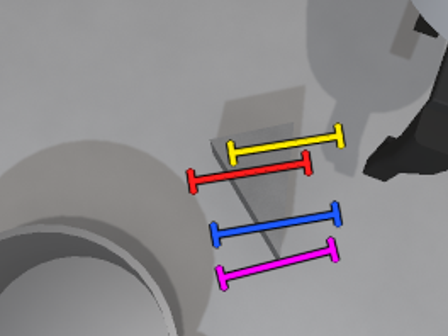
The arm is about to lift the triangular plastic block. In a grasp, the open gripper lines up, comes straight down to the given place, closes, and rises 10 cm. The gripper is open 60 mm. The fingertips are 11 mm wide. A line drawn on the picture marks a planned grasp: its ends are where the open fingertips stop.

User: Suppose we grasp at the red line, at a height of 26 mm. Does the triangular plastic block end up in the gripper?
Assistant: Yes.
